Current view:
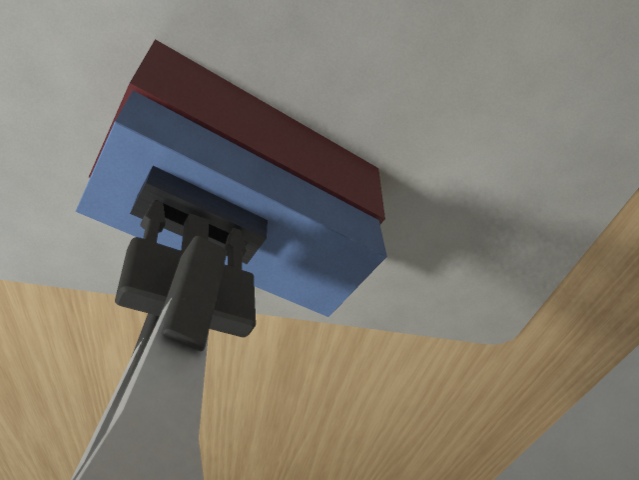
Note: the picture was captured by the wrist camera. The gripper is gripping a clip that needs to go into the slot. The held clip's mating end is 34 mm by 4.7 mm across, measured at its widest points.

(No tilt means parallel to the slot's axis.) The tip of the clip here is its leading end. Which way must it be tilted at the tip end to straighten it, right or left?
right
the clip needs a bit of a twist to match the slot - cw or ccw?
cw
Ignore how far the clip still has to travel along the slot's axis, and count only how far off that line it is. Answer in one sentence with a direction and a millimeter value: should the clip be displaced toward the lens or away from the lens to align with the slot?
It should be displaced 3.5 mm away from the lens.
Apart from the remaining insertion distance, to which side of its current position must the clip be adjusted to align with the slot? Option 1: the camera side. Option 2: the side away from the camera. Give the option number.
2
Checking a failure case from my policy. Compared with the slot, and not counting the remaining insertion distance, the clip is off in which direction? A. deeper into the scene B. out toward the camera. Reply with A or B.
B
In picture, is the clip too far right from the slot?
No
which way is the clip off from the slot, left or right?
left
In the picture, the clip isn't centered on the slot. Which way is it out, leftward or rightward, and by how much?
Leftward, 1.5 mm
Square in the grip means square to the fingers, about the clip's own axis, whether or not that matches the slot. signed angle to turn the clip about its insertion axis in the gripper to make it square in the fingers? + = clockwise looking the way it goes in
+4°
